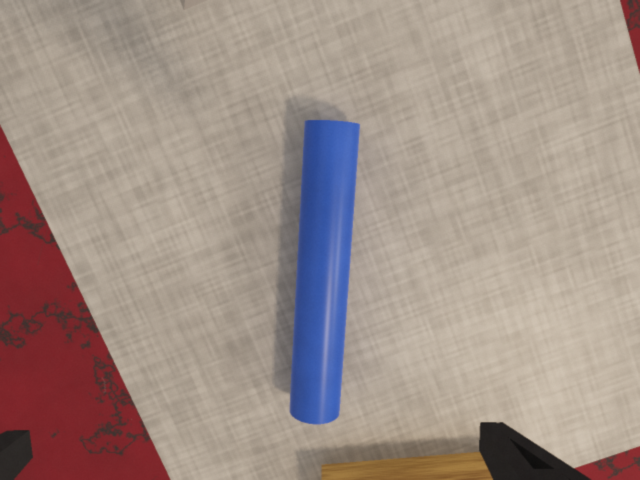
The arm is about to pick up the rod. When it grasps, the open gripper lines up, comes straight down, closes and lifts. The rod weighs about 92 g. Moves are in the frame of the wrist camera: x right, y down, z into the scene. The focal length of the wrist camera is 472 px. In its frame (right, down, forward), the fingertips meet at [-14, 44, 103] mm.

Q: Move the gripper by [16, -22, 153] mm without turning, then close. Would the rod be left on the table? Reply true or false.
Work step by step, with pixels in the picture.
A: Open fingertips: [232, 281] and [412, 278]
Their height above the table: 15 mm
Way in: clear.
The fingers overlap it by 14 mm from their tips.
Width at the pads: 28 mm
Once gripped, the pads press on it about 5° from head-on.
Weight: about 92 g
Center of mass: [323, 273], 3 mm horizontally from the middle of where it's gripped
The pads can hold that.
Answer: false

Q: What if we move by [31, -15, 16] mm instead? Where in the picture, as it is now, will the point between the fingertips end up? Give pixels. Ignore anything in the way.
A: [384, 354]
